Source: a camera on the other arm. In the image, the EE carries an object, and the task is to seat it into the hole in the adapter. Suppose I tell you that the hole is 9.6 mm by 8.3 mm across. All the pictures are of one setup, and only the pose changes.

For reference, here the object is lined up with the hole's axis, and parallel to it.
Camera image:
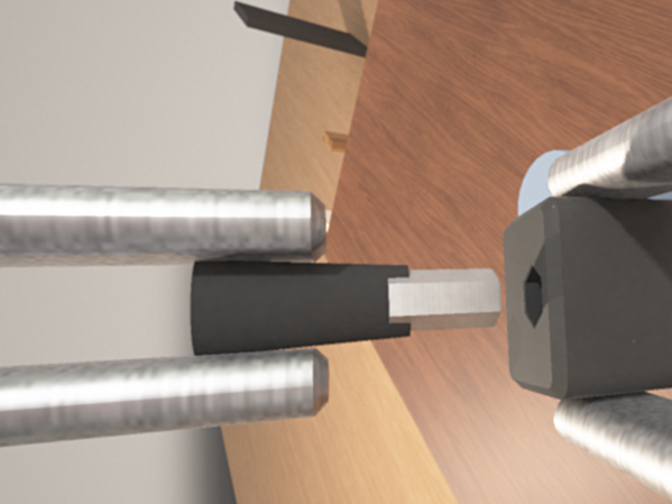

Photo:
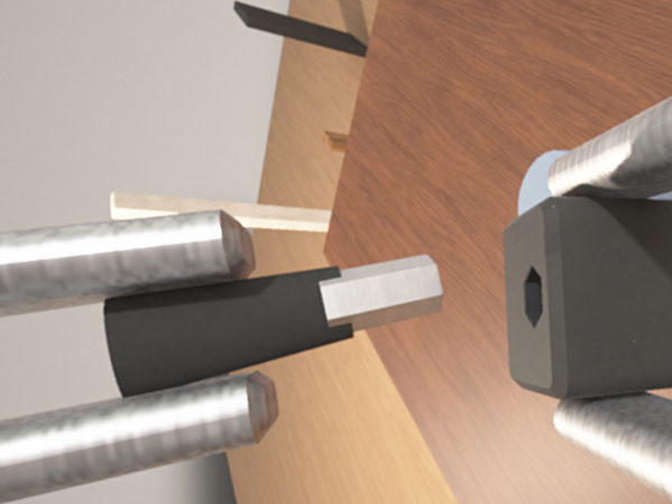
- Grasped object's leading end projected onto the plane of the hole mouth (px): (530, 280)

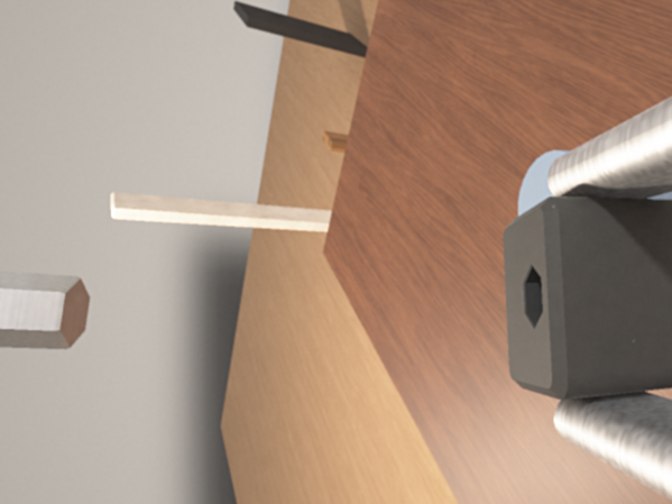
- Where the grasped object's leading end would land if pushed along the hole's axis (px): (532, 296)

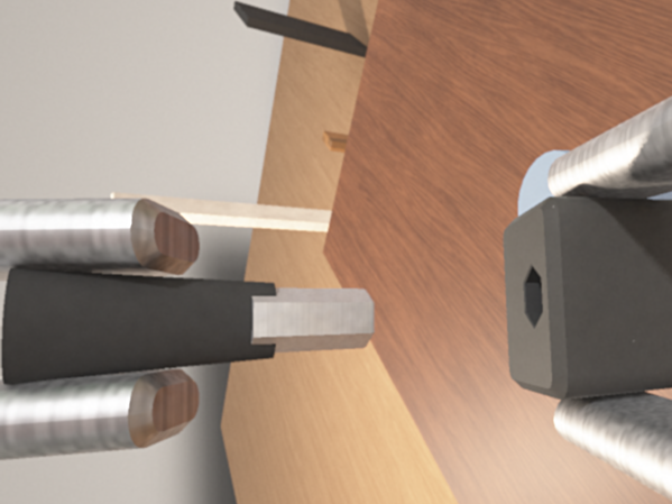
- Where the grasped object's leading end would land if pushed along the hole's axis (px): (522, 311)

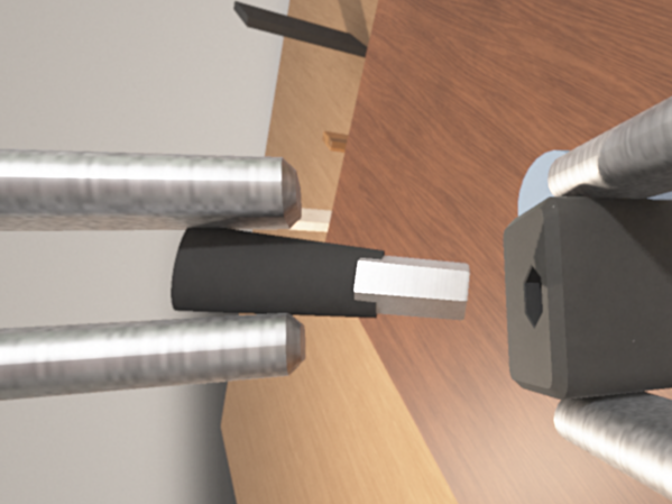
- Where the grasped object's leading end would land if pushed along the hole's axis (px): (529, 289)

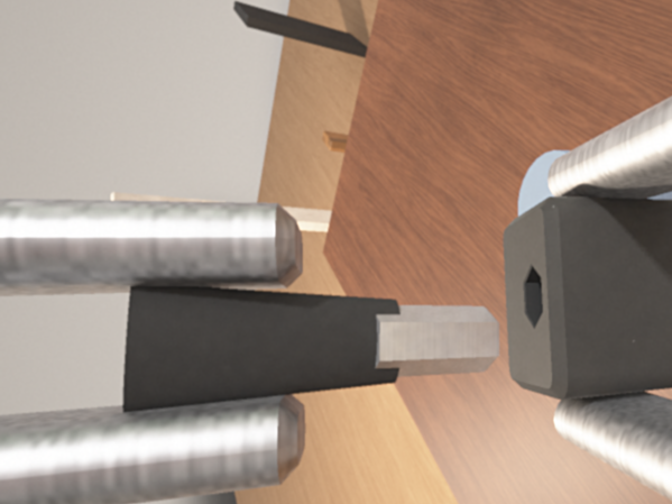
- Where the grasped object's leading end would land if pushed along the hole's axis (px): (552, 334)
